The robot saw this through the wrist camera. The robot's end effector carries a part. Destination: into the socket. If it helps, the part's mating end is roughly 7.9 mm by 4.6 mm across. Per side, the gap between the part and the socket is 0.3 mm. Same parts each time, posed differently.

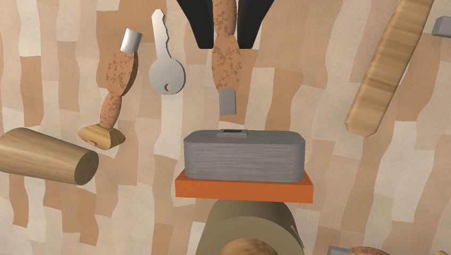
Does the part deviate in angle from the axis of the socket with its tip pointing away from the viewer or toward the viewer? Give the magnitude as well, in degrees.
Toward, 1 degree

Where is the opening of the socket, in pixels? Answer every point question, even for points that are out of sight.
(232, 131)

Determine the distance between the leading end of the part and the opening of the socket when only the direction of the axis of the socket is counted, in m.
0.007 m

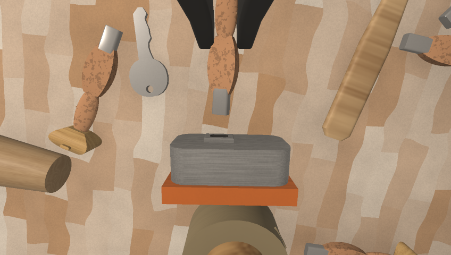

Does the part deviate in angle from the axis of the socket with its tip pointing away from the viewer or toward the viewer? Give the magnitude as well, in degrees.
0 degrees

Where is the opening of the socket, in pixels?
(219, 135)

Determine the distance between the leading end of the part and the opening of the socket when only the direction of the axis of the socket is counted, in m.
0.009 m

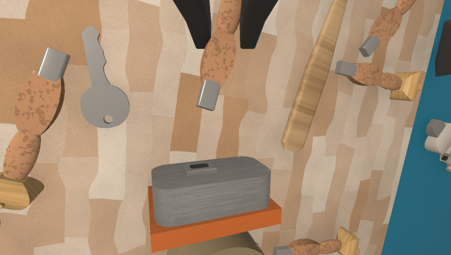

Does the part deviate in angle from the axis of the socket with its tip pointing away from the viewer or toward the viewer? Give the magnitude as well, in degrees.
Toward, 15 degrees

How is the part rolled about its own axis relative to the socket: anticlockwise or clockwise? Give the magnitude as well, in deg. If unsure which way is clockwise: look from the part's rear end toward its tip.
Clockwise, 1 degree

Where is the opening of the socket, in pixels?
(199, 166)

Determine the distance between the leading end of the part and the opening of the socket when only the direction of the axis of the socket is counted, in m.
0.026 m

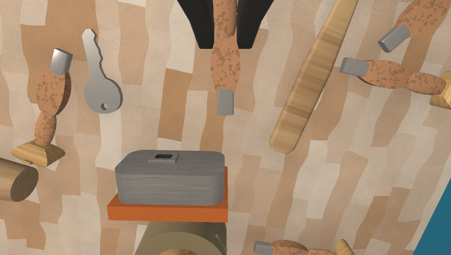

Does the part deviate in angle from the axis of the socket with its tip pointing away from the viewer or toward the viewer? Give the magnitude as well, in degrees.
Toward, 6 degrees

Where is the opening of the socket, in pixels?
(163, 156)

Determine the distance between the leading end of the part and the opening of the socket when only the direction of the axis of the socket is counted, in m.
0.023 m

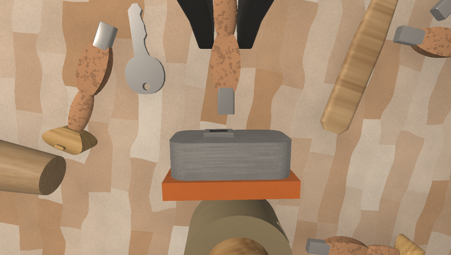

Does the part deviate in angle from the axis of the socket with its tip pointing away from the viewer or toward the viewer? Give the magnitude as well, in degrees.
Toward, 3 degrees

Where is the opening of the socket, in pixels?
(218, 130)

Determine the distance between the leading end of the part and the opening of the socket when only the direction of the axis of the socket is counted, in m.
0.007 m

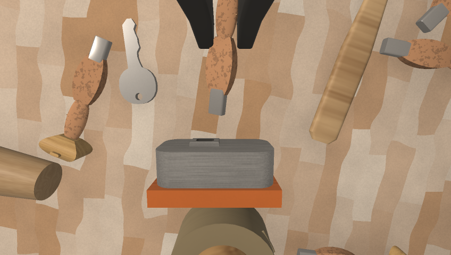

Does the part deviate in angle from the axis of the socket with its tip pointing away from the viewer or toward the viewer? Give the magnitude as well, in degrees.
Away, 7 degrees

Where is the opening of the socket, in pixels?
(205, 139)

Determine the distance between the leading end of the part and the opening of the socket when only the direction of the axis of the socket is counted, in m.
0.012 m

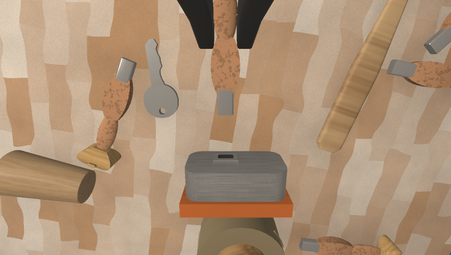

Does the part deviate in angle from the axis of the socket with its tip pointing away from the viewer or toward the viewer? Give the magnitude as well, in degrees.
0 degrees

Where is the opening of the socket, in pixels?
(225, 156)

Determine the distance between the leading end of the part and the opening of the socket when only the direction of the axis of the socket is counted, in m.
0.024 m

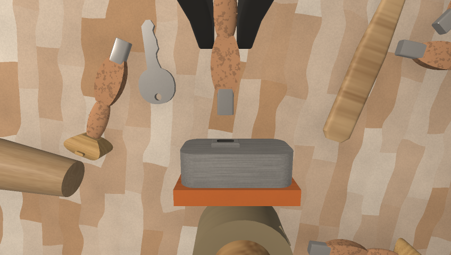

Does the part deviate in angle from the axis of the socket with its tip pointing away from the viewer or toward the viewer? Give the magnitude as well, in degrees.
0 degrees

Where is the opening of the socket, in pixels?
(225, 140)

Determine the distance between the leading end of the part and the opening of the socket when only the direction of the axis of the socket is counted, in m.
0.013 m
